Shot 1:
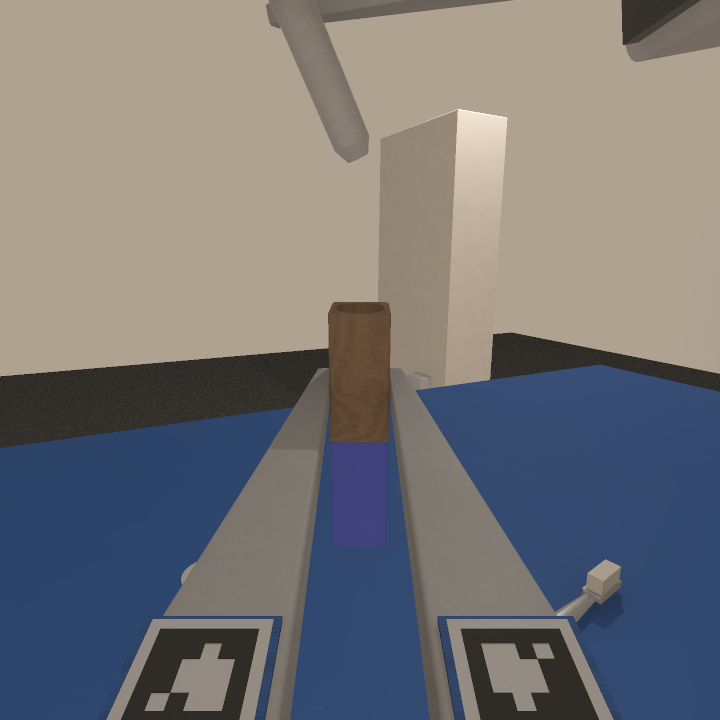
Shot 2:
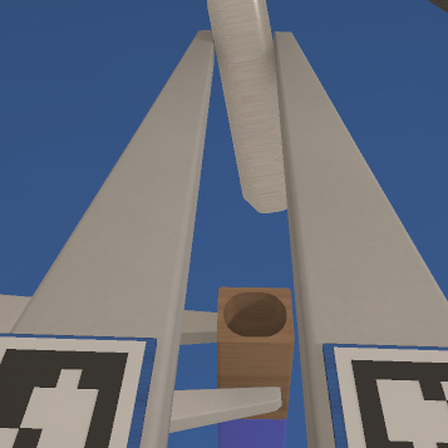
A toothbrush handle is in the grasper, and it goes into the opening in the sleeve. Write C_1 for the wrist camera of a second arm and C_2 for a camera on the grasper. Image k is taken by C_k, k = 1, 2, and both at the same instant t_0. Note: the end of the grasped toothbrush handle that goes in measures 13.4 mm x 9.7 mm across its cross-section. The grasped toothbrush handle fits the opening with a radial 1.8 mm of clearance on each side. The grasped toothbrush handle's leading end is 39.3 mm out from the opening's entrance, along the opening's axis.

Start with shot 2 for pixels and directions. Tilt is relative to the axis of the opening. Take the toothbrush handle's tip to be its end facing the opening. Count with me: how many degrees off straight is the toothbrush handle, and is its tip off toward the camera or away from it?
24 degrees, toward the camera.
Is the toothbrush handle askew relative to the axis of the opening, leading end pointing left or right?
Right
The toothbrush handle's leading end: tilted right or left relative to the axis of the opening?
Right
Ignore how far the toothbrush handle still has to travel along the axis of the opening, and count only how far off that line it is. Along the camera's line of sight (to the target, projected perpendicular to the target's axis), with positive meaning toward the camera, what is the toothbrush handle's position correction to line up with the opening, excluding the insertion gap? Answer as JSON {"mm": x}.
{"mm": 1}
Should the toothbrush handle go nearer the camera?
Yes
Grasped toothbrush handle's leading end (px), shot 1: (358, 157)
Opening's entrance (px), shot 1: (360, 307)
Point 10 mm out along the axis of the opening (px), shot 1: (360, 271)
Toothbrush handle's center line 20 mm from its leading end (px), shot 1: (324, 78)
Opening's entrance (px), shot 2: (255, 313)
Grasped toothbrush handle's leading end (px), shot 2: (273, 207)
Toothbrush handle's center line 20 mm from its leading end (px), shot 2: (258, 126)
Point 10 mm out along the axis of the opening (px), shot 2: (256, 289)
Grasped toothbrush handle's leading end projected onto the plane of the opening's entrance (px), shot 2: (267, 311)
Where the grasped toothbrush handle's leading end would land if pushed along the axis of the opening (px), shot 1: (358, 305)
